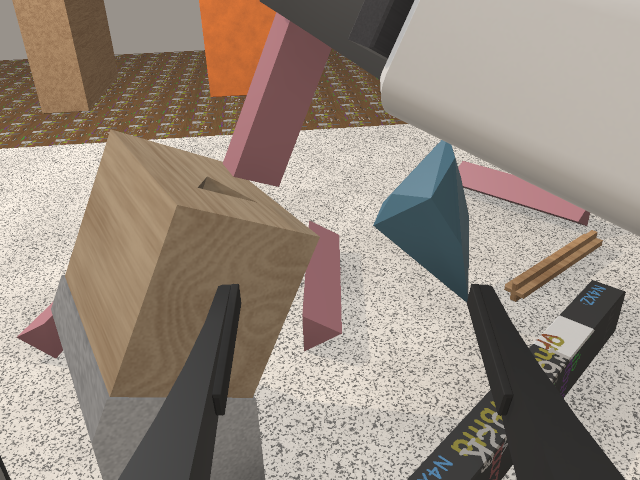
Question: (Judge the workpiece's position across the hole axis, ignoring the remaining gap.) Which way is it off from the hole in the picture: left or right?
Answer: Right
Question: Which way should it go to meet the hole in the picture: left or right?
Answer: Left
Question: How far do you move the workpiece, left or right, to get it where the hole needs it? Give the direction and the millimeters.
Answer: 6 mm left
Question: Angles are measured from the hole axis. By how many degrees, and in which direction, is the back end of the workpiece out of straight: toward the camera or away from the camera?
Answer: 2°, away from the camera
